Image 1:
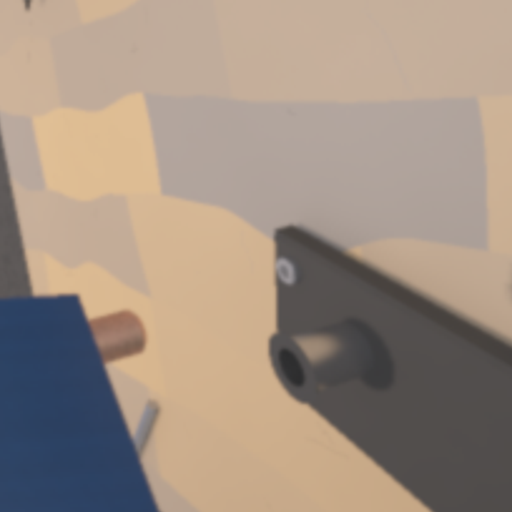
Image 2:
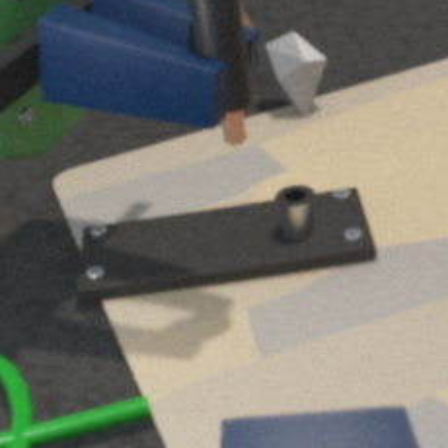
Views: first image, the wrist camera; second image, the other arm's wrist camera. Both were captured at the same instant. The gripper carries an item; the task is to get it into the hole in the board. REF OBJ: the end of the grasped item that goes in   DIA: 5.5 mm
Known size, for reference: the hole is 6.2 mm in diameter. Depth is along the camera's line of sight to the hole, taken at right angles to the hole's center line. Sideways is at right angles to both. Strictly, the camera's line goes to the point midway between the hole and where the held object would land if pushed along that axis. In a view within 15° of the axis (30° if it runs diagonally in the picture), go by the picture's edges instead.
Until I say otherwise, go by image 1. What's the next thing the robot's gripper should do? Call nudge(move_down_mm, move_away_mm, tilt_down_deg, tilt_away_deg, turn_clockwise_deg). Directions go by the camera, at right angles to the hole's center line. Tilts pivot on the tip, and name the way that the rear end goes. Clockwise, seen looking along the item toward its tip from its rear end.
nudge(10.4, 26.3, 0, 0, 0)
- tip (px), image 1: (139, 329)
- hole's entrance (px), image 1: (291, 367)
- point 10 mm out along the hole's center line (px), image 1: (238, 384)
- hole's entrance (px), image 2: (295, 195)
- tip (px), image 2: (236, 141)
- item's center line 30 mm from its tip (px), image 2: (218, 29)
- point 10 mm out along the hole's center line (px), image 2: (291, 165)
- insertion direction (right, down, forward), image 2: [0.14, 0.89, 0.43]
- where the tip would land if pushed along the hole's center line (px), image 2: (253, 252)
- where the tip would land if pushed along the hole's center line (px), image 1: (357, 267)
